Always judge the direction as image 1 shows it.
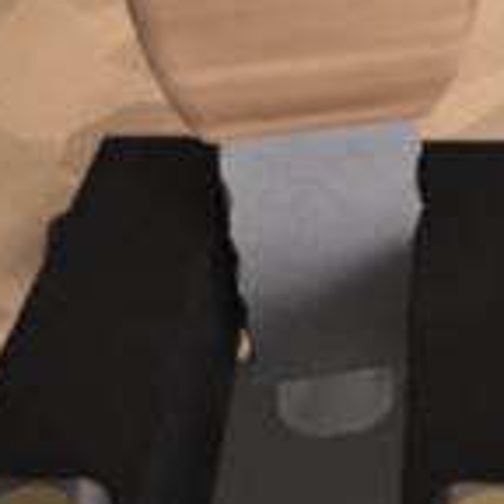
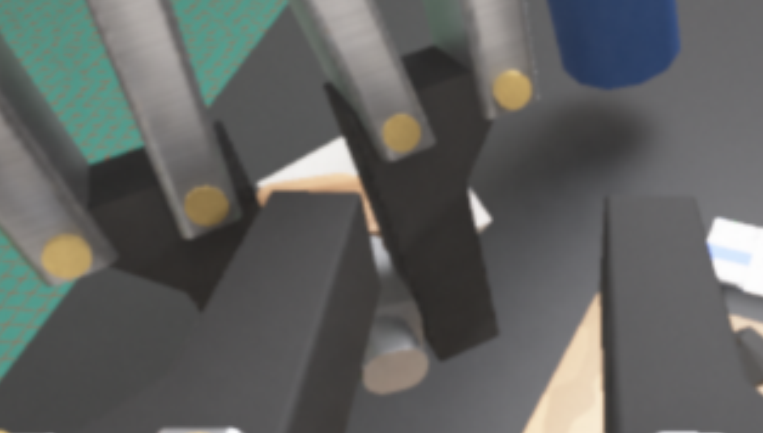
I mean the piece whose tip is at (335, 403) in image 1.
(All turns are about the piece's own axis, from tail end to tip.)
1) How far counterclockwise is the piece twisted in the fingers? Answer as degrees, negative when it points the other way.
13
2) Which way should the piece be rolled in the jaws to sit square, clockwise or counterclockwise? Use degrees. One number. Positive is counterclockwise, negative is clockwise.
-13
